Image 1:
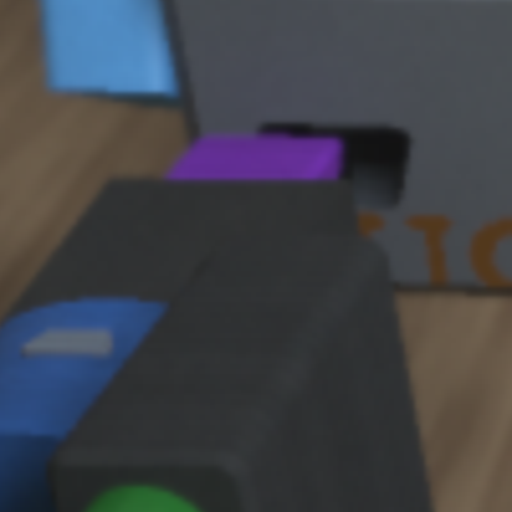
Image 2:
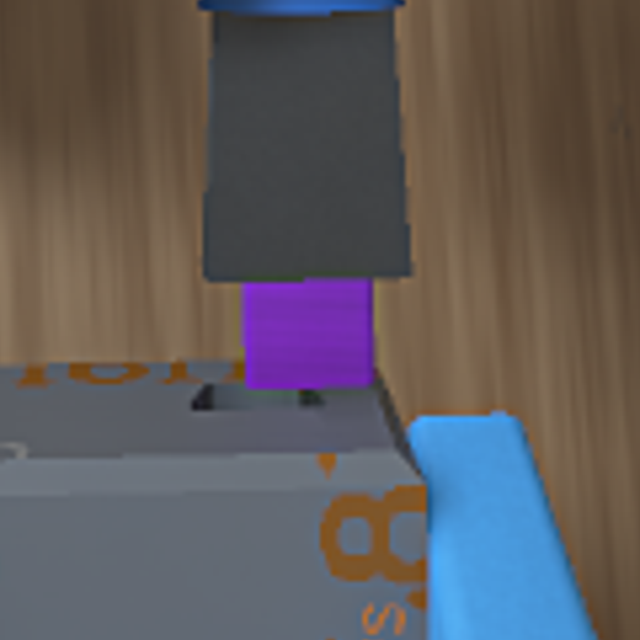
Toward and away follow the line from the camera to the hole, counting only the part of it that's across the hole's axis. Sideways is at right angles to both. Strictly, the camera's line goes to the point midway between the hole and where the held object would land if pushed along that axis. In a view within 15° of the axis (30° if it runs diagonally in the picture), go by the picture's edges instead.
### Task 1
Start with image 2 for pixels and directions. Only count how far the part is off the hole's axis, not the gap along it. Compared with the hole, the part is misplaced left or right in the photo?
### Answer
Right
